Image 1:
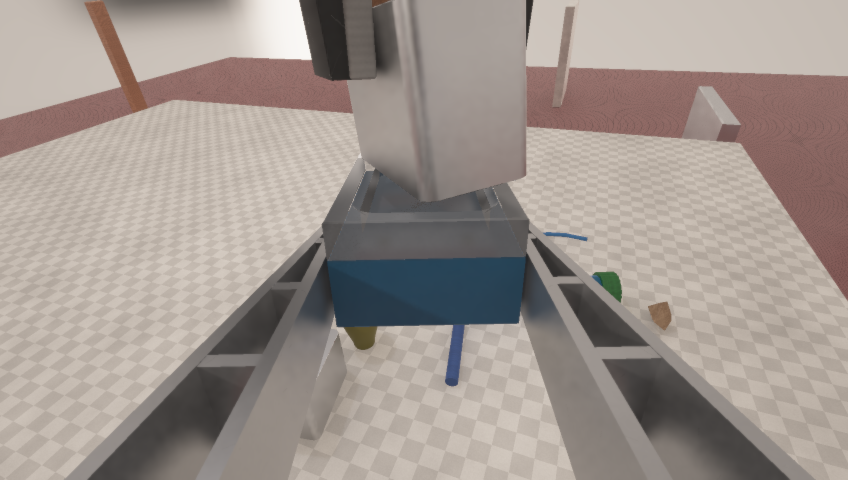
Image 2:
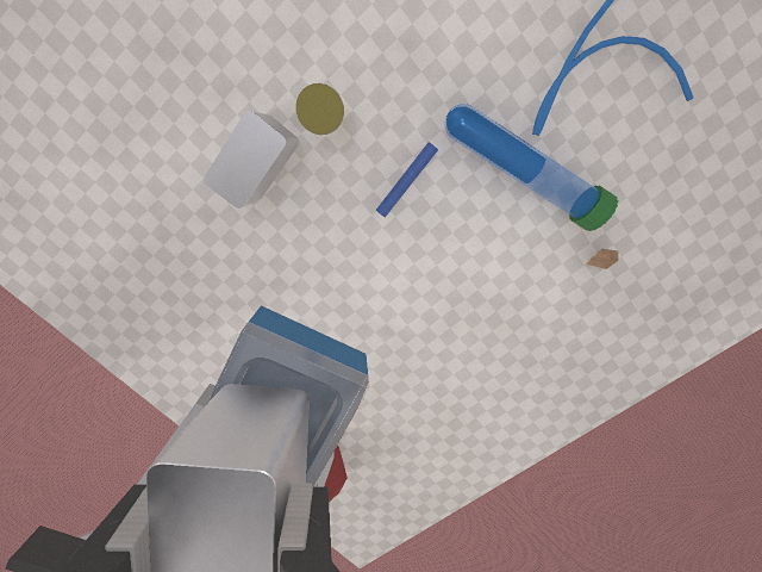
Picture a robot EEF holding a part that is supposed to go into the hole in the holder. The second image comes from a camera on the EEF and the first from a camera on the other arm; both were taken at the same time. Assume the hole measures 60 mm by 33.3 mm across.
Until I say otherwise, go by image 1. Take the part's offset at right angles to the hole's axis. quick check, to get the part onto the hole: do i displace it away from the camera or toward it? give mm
away from the camera, 2.5 mm

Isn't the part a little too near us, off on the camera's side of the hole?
Yes

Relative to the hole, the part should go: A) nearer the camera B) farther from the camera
B

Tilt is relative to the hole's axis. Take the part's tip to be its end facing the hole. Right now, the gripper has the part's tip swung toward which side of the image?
Right

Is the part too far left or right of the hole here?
right
